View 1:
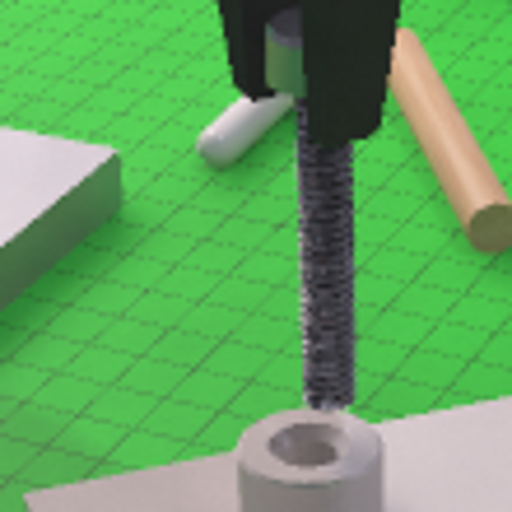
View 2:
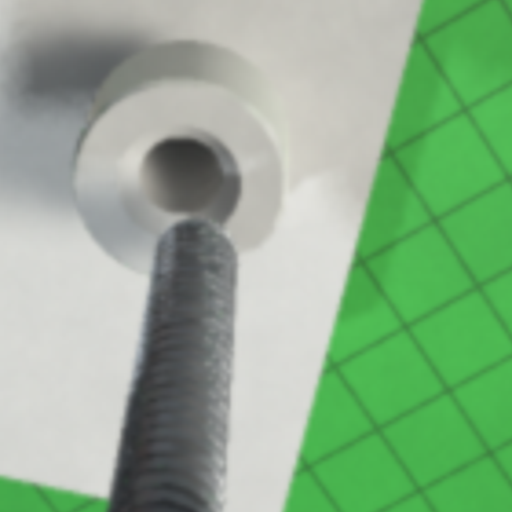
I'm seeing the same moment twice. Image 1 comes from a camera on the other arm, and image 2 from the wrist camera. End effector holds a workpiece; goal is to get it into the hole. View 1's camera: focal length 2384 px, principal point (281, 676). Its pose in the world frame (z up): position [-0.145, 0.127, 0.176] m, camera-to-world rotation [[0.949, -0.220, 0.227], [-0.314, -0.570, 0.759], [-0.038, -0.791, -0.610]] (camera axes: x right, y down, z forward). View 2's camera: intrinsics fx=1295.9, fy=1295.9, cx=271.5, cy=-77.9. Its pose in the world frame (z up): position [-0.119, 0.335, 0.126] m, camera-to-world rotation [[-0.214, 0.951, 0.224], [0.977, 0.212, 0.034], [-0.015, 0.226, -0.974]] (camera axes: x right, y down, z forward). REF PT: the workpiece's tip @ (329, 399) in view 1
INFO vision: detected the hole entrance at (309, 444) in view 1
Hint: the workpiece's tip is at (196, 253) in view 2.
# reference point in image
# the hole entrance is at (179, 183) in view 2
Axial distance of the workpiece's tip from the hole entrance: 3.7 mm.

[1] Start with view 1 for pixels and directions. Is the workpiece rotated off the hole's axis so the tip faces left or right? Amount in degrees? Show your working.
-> Tip at (329, 399)
20 mm back along its center line: (326, 229)
If it were straight, that would be at (324, 231)
The difference has a component of 1.8 px right
At about 9.72 px/mm, that's 1.8 / 9.72 = 0.2 mm
Its tail end leans asin(0.2 / 20) = 1° that way, so its tip points left
Final answer: left, 1 degree
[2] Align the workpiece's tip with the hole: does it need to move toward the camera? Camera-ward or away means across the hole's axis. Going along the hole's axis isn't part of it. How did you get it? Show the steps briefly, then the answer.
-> View 1: tip at (329, 399), hole at (309, 444)
View 2: tip at (196, 253), hole at (179, 183)
Let g be the gap along the axis, d the offset away from view 1's camera, and s the offset to the right in view 1
s ≈ 2.3 mm
In view 1 it looks 4.8 mm out along the axis: 0.85 g + 0.53 d = 4.8
In view 2 it looks 2.2 mm across the axis (right is positive): 0.95 d - 0.32 s = 2.2
Solving: g = 3.7 mm, d = 3.1 mm
Final answer: yes
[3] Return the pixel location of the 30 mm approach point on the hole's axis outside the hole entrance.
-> (300, 189)
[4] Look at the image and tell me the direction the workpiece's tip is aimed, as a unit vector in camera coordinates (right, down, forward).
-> [0.03, 0.80, 0.60]
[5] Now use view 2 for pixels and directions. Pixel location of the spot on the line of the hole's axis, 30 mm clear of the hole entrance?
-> (128, 436)
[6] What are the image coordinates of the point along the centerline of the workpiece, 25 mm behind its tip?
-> (167, 490)
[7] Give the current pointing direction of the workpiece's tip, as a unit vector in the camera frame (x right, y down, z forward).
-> [0.00, -0.24, 0.97]
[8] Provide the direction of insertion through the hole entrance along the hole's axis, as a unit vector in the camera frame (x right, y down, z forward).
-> [0.02, -0.23, 0.97]
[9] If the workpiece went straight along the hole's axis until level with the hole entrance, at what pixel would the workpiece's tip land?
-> (200, 229)
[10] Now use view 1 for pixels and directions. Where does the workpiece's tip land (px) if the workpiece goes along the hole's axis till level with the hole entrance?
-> (330, 428)
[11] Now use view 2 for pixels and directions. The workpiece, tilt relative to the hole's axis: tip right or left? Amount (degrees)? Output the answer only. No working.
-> left, 1 degree
